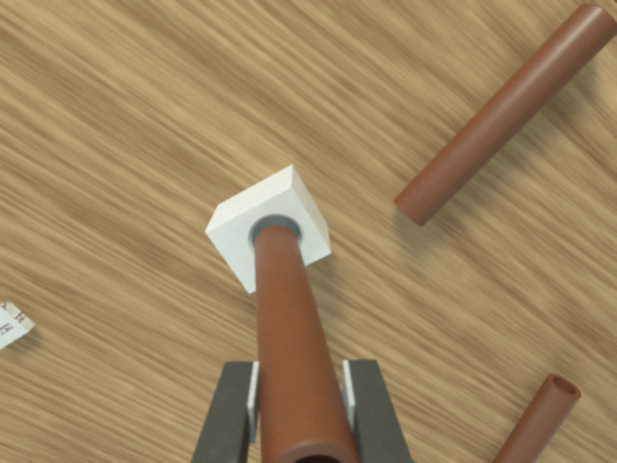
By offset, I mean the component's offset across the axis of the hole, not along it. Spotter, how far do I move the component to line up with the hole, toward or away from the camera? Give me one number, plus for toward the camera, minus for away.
+2.3 mm
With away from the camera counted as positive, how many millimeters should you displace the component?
-2.3 mm
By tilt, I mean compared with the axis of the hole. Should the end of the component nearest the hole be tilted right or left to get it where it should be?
right
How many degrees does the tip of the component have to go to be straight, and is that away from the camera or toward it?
3°, toward the camera
